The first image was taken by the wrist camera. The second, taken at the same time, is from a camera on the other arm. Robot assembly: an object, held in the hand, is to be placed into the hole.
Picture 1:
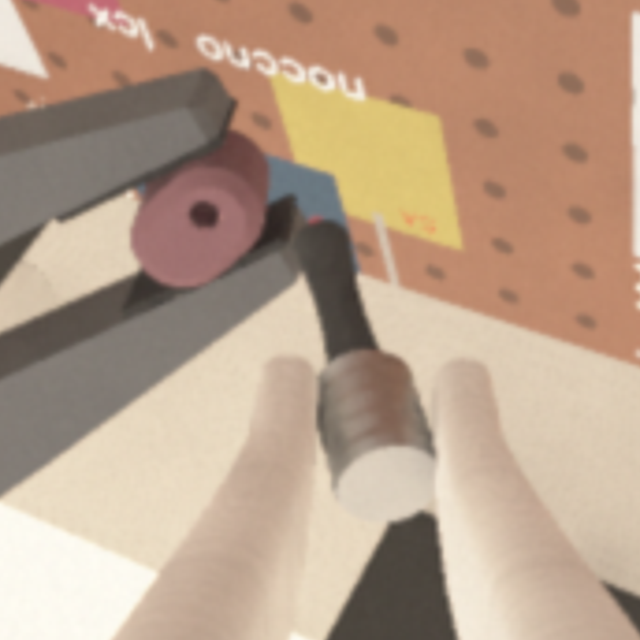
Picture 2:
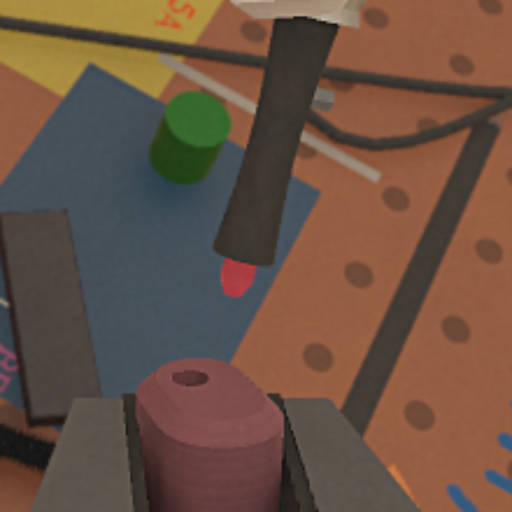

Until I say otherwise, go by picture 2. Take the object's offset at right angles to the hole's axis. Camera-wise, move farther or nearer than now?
Nearer
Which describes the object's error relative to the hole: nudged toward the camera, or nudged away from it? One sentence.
It's nudged away from the camera.
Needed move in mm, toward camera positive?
13.8 mm
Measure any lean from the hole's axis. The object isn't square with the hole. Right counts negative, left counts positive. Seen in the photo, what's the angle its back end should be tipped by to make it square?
13°
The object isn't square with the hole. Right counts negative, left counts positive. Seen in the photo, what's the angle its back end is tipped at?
-13°
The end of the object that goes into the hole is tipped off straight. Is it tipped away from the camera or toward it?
toward
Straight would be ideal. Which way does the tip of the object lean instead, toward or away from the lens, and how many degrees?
Toward the lens, 7°
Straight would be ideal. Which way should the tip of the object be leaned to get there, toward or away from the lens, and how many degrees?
Away from the lens, 7°
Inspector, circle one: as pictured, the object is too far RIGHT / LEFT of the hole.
Right
